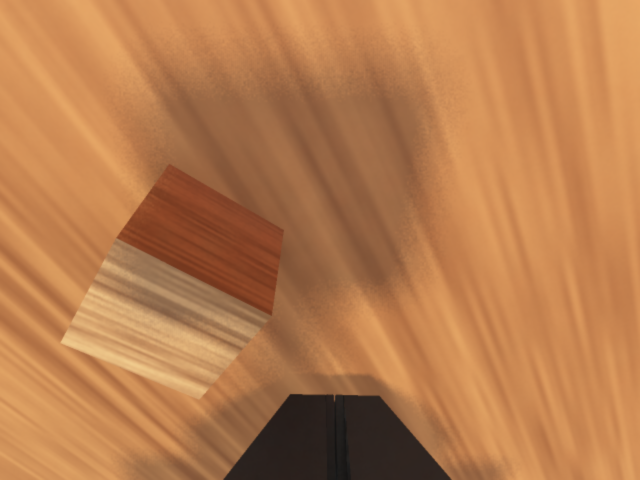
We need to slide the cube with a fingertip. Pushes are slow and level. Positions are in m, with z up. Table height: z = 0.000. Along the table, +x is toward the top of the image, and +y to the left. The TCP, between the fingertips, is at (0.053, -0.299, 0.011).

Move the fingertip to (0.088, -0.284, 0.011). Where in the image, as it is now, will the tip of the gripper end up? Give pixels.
(250, 268)

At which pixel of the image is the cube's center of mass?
(184, 280)

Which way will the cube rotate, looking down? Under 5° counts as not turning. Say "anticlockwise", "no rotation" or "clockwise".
anticlockwise
